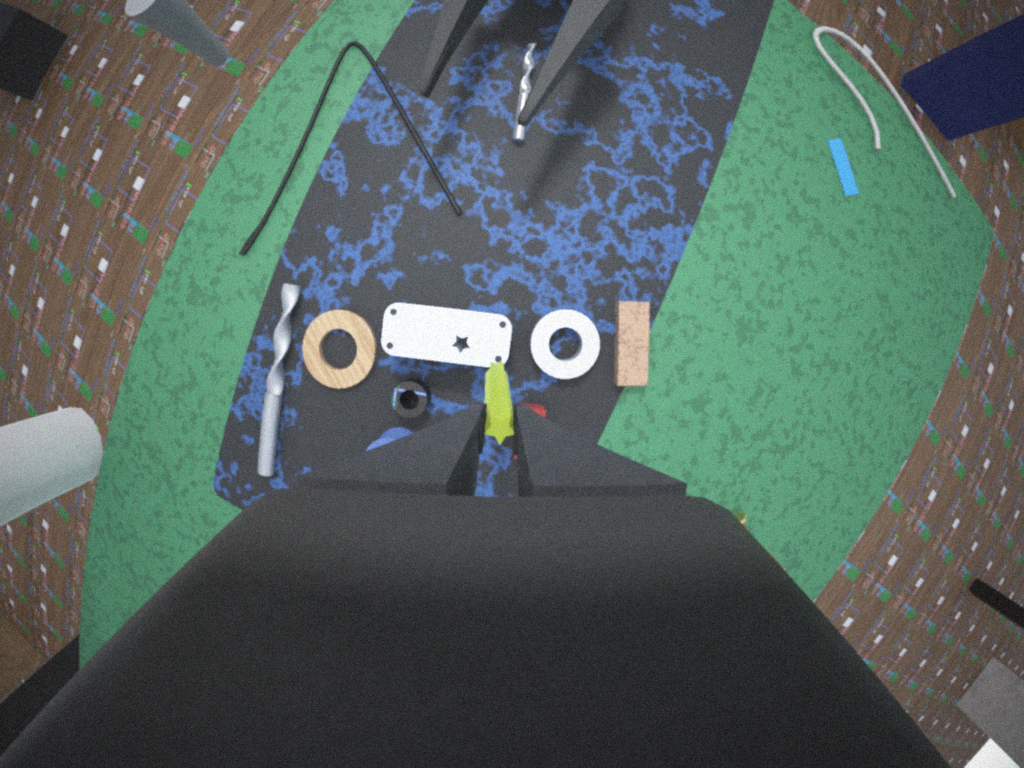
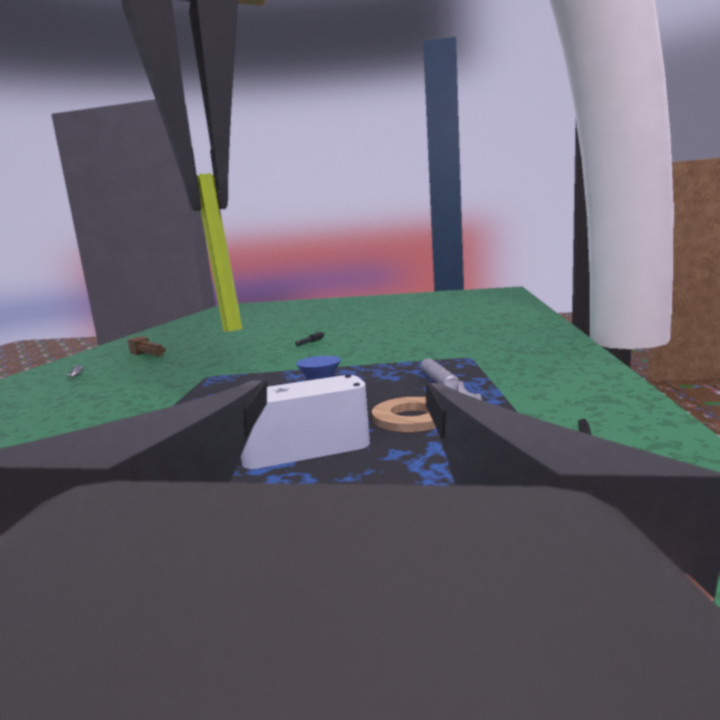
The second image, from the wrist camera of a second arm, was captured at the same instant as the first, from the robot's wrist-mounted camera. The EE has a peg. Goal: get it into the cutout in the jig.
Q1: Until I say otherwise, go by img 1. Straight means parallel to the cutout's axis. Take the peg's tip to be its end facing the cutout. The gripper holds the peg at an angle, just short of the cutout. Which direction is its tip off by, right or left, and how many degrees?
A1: Left, 2 degrees

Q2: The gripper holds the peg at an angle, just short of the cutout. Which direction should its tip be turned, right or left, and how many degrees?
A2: Right, 2 degrees

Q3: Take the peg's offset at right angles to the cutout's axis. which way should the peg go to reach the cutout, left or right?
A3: left

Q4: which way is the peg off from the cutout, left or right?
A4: right

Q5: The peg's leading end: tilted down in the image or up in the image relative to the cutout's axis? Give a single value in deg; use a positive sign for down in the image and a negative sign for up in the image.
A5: -6

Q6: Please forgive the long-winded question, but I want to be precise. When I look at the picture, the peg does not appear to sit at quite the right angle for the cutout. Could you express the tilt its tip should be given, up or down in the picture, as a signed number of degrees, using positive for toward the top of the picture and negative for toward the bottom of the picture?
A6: -6°

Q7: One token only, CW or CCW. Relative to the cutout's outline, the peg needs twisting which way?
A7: CW

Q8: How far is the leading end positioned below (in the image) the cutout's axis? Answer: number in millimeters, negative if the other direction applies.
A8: 11

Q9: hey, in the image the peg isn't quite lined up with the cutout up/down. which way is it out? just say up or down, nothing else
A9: down
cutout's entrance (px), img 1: (461, 343)
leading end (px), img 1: (496, 369)
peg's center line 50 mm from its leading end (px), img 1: (498, 398)
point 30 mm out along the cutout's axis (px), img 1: (456, 347)
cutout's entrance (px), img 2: (281, 390)
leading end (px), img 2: (233, 330)
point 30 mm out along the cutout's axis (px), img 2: (275, 339)
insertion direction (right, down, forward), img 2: [0.08, 0.97, 0.23]
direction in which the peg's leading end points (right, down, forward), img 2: [0.15, 0.98, 0.14]
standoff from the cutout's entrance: 37 mm
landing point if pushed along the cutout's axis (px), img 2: (242, 392)
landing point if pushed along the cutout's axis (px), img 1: (497, 362)

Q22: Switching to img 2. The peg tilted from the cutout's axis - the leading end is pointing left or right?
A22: right

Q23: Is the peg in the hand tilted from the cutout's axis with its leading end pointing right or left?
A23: right
